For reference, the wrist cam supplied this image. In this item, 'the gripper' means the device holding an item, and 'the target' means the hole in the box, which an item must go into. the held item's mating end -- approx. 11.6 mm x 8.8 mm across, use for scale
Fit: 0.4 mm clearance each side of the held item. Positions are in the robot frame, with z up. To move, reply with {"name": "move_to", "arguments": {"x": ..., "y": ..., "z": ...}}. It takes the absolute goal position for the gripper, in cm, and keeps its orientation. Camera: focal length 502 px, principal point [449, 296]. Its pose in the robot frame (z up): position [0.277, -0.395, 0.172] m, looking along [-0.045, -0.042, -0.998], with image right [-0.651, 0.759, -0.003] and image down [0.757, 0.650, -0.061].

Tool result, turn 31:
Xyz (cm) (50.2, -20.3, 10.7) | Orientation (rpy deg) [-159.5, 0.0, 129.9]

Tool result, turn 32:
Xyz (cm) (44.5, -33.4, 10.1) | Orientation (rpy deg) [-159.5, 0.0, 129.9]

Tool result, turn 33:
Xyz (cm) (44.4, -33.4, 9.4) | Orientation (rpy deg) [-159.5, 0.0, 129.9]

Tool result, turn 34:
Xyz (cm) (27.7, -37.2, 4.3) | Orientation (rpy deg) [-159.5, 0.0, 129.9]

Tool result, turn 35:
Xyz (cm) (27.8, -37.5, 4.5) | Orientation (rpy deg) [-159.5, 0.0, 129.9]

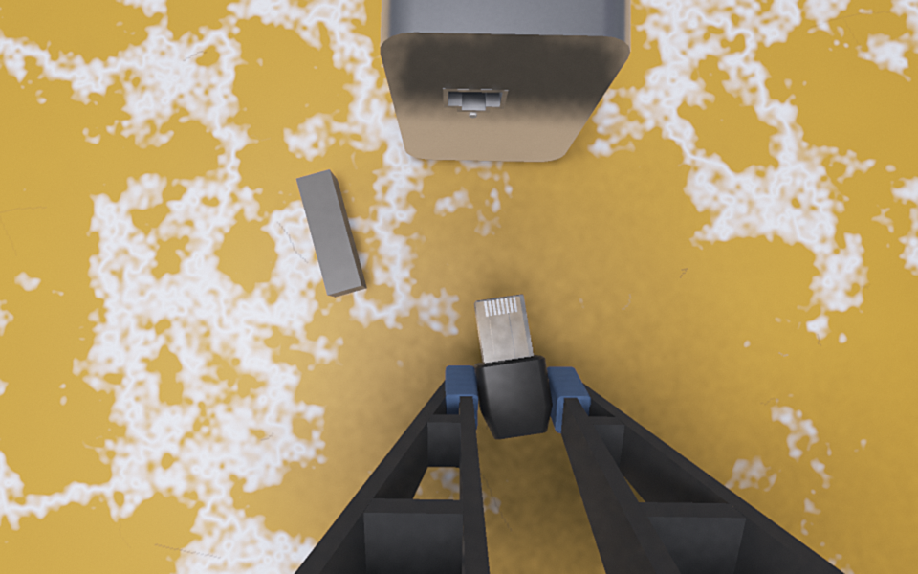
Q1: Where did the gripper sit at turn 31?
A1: (50.2, -20.3, 10.7)
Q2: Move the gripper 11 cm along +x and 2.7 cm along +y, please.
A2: {"name": "move_to", "arguments": {"x": 38.8, "y": -34.8, "z": 4.5}}
